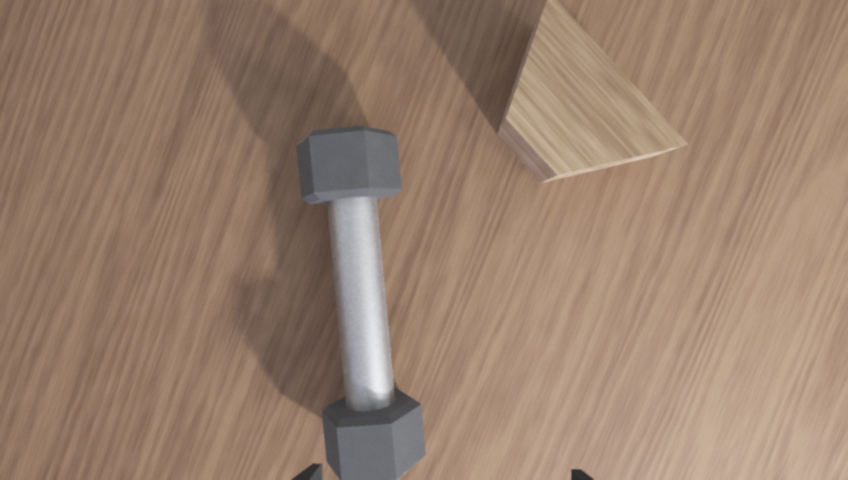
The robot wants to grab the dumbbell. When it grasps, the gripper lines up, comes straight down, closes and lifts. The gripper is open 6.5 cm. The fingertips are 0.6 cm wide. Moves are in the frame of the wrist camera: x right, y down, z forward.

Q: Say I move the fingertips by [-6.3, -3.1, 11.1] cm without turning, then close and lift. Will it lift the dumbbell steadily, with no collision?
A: No

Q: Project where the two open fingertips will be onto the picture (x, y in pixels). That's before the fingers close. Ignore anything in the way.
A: [242, 302] and [373, 302]

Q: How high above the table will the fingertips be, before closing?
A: 2.3 cm

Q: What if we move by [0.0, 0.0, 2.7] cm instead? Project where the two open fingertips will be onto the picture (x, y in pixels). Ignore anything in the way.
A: [339, 431] and [544, 435]

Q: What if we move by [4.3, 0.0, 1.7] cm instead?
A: [478, 445] and [700, 450]
